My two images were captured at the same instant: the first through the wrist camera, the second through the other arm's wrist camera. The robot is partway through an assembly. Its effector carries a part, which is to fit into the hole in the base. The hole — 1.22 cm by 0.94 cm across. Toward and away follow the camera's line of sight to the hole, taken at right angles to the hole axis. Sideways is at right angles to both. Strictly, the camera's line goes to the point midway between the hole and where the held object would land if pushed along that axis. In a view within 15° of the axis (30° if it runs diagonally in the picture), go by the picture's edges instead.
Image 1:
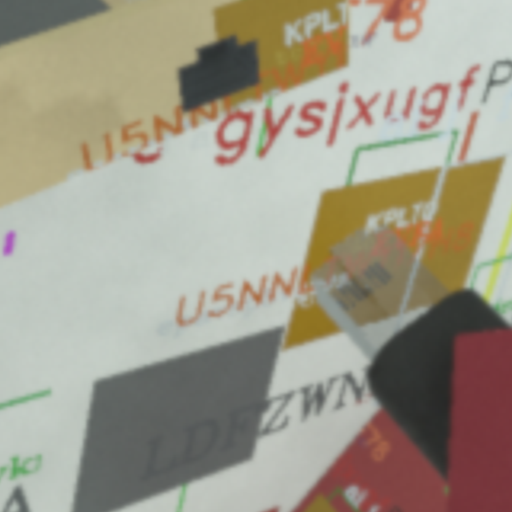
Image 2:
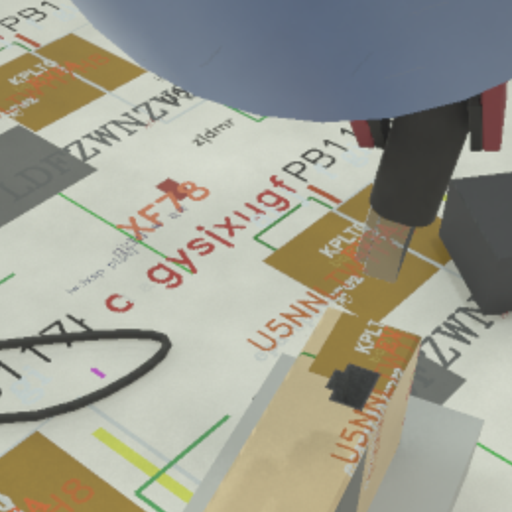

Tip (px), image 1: [349, 261]
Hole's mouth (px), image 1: [219, 76]
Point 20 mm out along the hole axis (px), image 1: [291, 142]
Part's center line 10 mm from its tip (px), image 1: [396, 312]
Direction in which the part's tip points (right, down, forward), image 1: [-0.66, -0.57, 0.49]
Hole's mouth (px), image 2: [355, 386]
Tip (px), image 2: [382, 261]
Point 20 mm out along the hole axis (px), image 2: [364, 323]
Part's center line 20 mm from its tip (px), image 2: [412, 174]
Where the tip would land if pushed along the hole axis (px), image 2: [360, 405]
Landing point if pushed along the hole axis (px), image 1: [191, 105]
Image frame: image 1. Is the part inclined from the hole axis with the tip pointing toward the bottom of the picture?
No
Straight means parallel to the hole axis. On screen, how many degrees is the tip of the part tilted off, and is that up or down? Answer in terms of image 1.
3°, up
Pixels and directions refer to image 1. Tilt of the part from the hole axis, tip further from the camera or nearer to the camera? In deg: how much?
Nearer, 8°
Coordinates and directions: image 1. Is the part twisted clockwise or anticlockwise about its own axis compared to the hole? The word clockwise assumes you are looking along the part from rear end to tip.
Anticlockwise
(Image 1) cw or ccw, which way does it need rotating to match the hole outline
cw
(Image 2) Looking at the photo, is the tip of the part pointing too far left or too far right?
It's pointing too far left.
